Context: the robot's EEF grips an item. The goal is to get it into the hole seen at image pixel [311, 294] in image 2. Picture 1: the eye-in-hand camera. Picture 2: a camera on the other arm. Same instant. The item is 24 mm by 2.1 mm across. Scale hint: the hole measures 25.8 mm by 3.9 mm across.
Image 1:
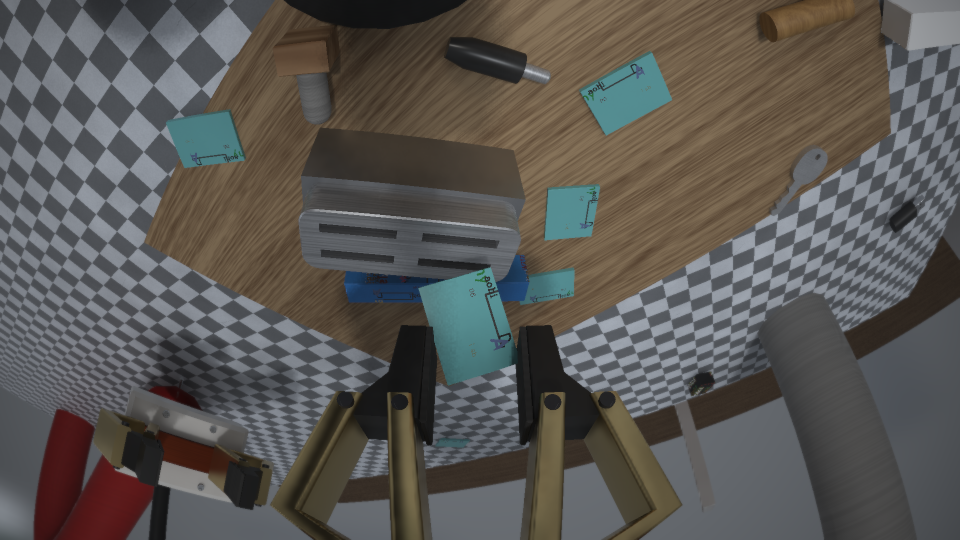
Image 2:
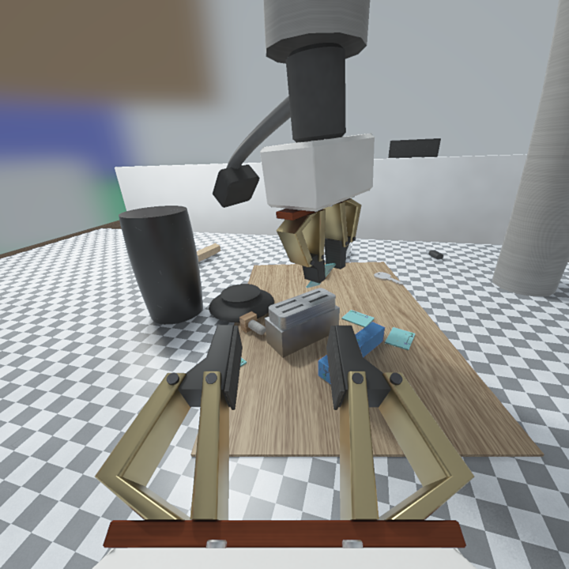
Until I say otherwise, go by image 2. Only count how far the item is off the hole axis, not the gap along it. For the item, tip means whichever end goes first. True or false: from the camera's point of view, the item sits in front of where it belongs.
True
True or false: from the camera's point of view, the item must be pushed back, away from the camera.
True
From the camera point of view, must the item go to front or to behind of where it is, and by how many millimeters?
To behind, 4.5 mm
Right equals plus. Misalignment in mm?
1.4 mm
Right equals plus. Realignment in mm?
-1.4 mm
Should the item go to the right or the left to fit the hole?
It should go to the left.
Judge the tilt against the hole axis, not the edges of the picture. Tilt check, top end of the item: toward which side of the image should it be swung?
Left
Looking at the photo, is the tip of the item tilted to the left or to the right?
To the left.
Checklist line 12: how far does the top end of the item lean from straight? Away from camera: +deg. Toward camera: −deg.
-8°
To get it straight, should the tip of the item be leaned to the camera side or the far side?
Lean it 8° to the camera side.
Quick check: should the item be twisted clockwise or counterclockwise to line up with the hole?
clockwise
